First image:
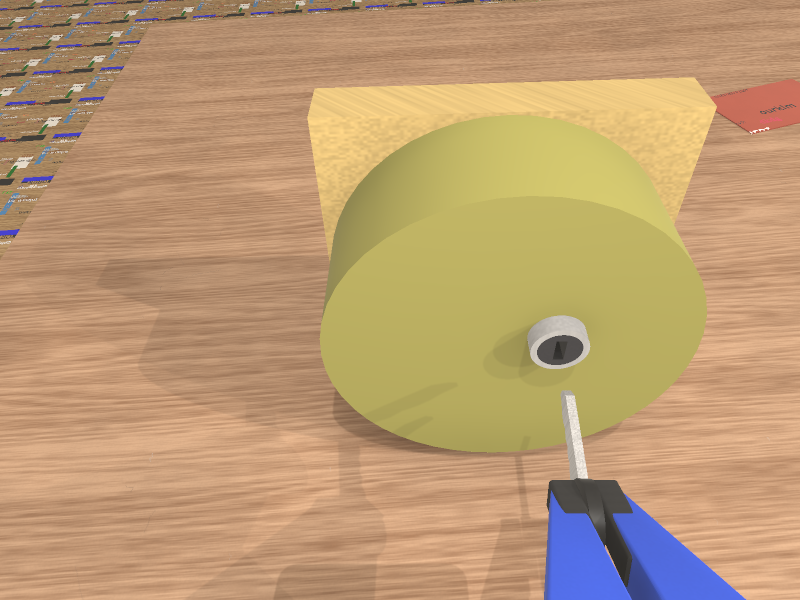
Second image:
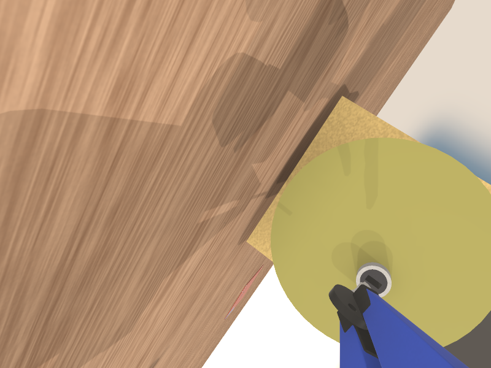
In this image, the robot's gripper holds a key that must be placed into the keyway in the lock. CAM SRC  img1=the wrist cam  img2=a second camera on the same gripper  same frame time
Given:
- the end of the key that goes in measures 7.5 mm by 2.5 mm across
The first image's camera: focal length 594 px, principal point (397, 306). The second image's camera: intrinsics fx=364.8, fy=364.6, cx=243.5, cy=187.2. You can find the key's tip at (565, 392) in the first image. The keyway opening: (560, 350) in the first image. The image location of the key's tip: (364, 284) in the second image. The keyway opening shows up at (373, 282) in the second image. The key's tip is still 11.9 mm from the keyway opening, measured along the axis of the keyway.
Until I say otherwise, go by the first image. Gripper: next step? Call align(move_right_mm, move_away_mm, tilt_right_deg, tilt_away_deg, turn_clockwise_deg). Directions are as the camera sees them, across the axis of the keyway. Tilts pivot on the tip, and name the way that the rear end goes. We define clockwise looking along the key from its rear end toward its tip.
align(1.1, -4.4, 4, -7, -2)
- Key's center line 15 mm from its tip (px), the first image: (573, 441)
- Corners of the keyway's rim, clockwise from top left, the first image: (556, 341), (567, 341), (563, 359), (552, 359)
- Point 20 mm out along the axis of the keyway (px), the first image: (573, 406)
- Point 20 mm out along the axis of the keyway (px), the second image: (372, 296)
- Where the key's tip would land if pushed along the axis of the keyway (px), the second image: (365, 276)
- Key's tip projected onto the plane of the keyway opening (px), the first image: (558, 360)
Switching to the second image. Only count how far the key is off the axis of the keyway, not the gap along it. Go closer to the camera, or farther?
Farther.
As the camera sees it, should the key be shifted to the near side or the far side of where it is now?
the far side
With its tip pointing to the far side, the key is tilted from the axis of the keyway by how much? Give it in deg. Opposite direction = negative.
5
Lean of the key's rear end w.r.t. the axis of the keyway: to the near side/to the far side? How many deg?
Near side, 5°
